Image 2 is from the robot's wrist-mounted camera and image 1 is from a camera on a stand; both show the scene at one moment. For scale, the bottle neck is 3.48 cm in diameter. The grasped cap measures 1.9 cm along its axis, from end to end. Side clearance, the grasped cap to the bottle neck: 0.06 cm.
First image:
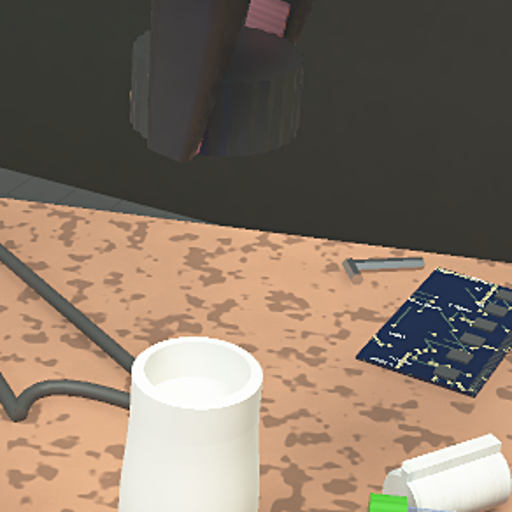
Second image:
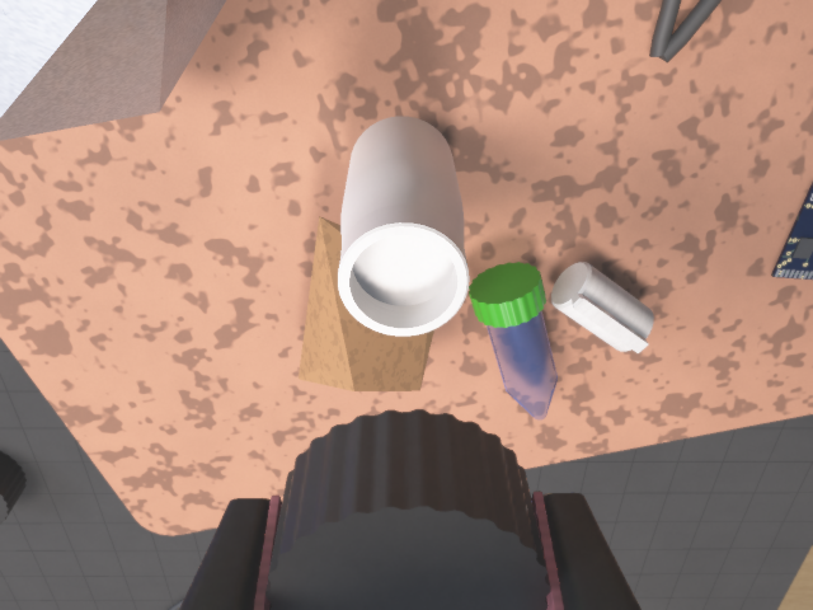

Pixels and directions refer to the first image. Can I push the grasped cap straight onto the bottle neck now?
Yes. It's lined up and straight, so guide it straight on.
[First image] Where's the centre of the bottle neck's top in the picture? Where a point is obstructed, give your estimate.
x=197, y=369
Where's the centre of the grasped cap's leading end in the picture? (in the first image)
x=214, y=121
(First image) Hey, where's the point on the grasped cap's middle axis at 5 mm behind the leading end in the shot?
x=215, y=103
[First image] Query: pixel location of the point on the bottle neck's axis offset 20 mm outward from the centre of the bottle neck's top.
x=202, y=304
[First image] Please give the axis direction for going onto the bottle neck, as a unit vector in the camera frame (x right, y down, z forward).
[-0.10, 0.90, 0.43]
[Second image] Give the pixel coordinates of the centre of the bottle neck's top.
x=403, y=283
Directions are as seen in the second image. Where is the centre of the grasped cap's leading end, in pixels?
x=406, y=500
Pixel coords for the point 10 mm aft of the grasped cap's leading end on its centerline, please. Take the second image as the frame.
x=407, y=551
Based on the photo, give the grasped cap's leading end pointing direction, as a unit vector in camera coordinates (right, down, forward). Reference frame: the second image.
[-0.01, -0.54, 0.84]
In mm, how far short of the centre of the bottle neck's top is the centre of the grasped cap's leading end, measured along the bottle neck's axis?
72.0 mm
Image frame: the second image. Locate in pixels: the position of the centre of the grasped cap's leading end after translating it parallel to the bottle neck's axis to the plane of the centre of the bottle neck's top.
x=403, y=284
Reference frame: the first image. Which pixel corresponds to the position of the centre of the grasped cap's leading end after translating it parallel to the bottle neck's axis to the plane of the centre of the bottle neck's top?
x=198, y=369
